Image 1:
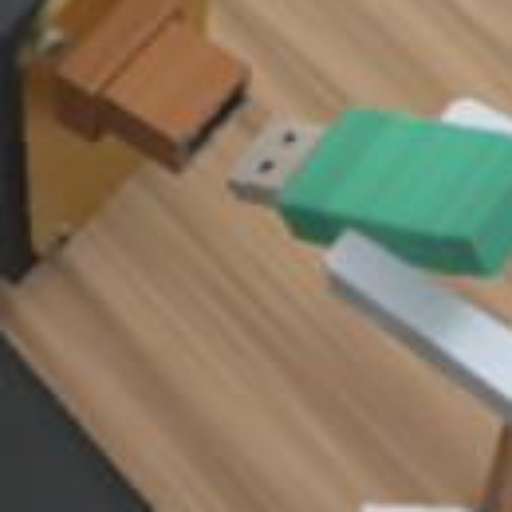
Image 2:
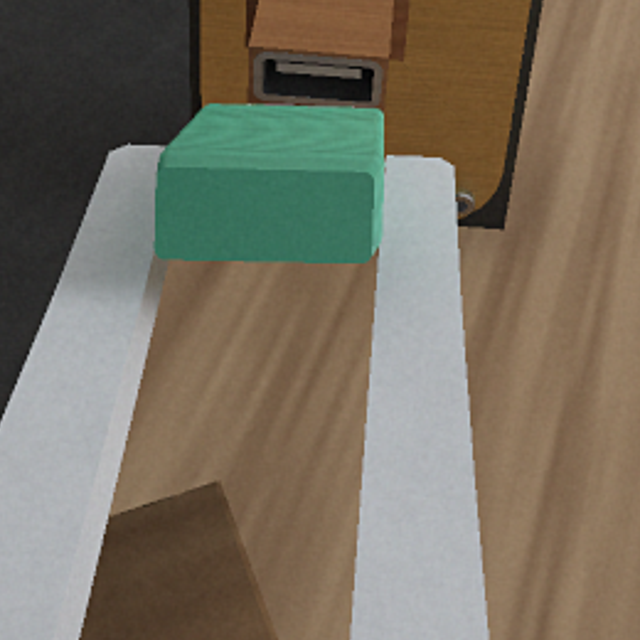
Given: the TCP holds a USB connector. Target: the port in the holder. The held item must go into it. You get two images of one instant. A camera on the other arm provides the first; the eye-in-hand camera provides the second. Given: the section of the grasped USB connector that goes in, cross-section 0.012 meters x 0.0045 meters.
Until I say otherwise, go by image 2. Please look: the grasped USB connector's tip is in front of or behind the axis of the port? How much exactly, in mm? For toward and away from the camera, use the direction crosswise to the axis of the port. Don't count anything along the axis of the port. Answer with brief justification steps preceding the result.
Image 2: tip at (299, 125), port at (317, 80)
Image 1: tip at (254, 157), port at (214, 121)
Let g be the gap along the axis, d the offset away from image 2's camera, and s the offset to the right in image 2
s ≈ -1.2 mm
In image 2 it looks 5.1 mm out along the axis: 0.63 g + 0.78 d = 5.1
In image 1 it looks 7.1 mm out along the axis: 0.95 g + 0.26 d + 0.17 s = 7.1
Solving: g = 7.6 mm, d = 0.4 mm
=> 0.4 mm behind
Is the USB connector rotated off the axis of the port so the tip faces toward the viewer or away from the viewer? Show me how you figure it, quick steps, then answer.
If it were straight, the USB connector would be seen about 41° from end-on
It's seen about 10° from end-on
Its back end leans 41 - 10 = 31° toward the viewer, so its tip points away from the viewer
=> away
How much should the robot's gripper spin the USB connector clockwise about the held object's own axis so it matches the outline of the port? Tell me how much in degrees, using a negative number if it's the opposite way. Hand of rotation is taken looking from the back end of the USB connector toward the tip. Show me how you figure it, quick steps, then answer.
Across its tip, its midline runs from (244, 123) to (354, 126)
Matched to the port, that would run from (245, 121) to (354, 129)
So it's rolled about 3° anticlockwise
=> +3
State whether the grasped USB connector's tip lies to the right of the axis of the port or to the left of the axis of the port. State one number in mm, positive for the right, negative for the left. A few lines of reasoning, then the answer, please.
Tip at (299, 125), port at (317, 80)
Gap along the axis ≈ 7.5 mm
Pushed straight in, it lands at (306, 82)
Its miss has a component of 10.8 px to the left
Scale that way ≈ 8.76 px/mm
Offset = 10.8 / 8.76 = 1.2 mm
=> -1.2
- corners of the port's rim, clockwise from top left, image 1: (243, 80), (241, 101), (185, 163), (186, 141)
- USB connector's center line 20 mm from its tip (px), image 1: (366, 180)
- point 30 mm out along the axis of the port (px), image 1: (398, 237)
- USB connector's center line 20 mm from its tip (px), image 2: (286, 158)
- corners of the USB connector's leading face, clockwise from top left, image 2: (245, 103), (355, 106), (353, 146), (244, 144)
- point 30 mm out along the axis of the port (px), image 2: (289, 275)
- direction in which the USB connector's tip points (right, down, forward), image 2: [-0.06, -0.06, 1.00]
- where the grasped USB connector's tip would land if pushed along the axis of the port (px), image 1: (208, 129)
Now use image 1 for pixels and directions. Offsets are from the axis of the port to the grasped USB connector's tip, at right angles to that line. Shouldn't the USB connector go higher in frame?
Yes
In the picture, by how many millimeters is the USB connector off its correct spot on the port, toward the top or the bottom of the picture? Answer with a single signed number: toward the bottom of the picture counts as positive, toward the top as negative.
+1.3 mm
